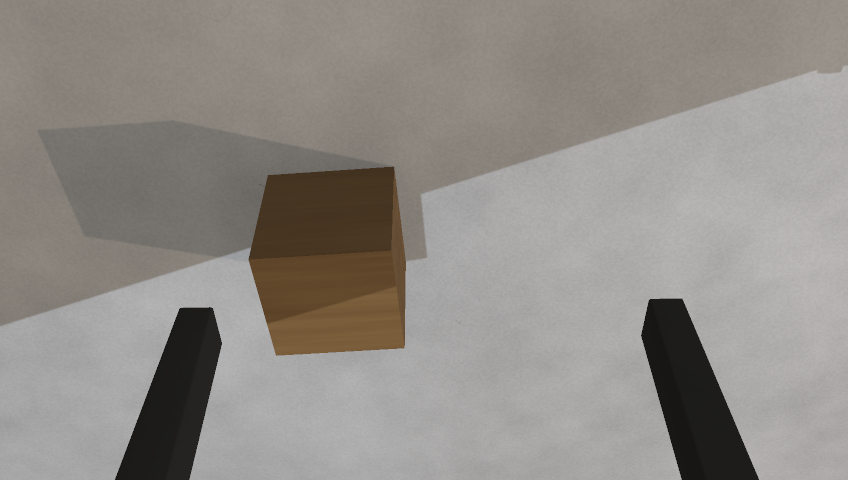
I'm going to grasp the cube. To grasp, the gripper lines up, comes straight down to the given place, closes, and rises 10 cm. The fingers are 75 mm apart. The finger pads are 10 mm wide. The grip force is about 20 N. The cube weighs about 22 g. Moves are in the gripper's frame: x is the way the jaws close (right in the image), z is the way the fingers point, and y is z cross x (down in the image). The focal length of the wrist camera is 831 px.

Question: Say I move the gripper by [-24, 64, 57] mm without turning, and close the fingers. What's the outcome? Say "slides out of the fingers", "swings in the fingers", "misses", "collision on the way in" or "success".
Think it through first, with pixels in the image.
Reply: Open fingertips: [210, 339] and [480, 334]
Their height above the table: 18 mm
Way in: clear.
Between the pads: nothing. They close 5 mm to the side of it.
Answer: misses

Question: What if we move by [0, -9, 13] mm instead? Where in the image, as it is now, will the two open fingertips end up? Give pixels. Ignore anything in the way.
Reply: [219, 236] and [634, 228]

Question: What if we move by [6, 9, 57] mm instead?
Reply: [292, 175] and [612, 169]

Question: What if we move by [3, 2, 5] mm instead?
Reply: [238, 312] and [651, 305]

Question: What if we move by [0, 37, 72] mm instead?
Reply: [290, 228] and [567, 222]

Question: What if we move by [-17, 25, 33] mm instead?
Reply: [187, 297] and [519, 291]

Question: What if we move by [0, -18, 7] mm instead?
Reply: [205, 219] and [652, 211]

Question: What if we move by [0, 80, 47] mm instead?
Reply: [299, 401] and [565, 396]
